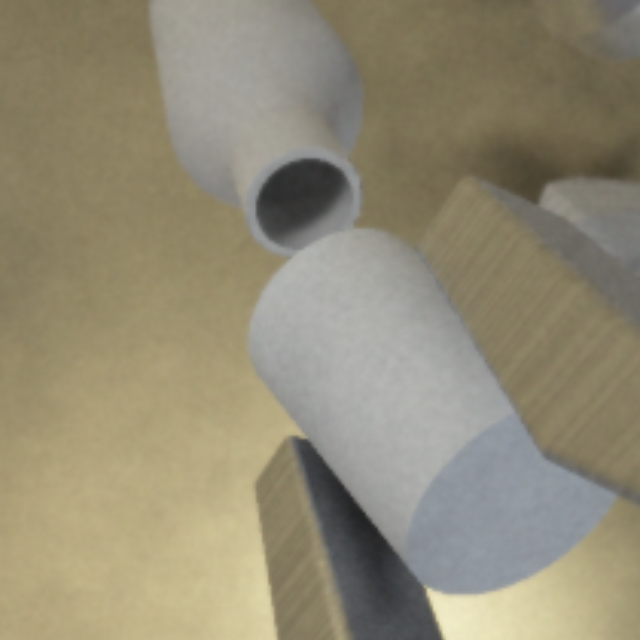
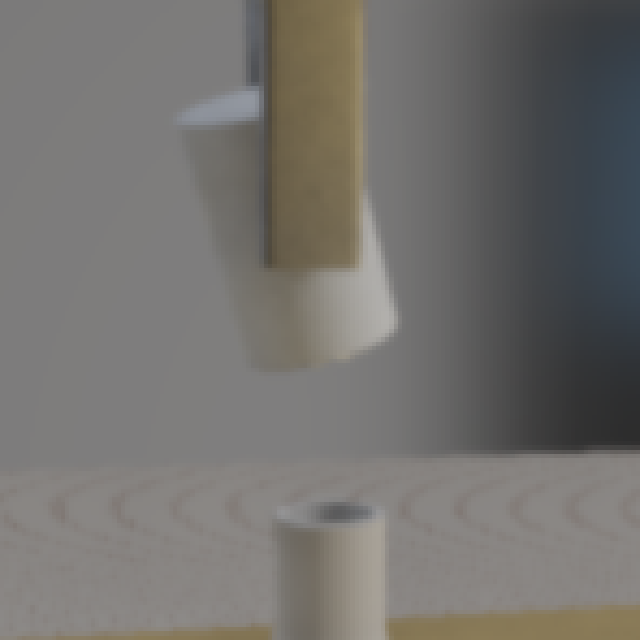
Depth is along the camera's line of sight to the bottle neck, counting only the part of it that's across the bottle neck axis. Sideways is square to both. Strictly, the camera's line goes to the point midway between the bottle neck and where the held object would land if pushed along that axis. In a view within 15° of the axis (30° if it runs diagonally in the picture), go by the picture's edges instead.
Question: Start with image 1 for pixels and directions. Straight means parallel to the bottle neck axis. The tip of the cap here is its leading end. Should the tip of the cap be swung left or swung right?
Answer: It should be swung right.
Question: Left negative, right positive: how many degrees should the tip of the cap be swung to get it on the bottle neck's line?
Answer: 15°
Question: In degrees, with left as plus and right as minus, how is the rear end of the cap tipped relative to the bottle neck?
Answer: -15°
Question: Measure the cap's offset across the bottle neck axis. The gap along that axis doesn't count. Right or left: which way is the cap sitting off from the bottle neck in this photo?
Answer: left
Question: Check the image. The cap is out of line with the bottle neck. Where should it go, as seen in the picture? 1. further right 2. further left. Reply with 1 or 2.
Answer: 1
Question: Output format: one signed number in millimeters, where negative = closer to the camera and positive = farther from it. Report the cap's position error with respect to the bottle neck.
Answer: 2.7
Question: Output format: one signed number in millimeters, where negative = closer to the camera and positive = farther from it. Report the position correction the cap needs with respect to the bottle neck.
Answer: -2.7
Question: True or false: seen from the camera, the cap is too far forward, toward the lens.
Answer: False
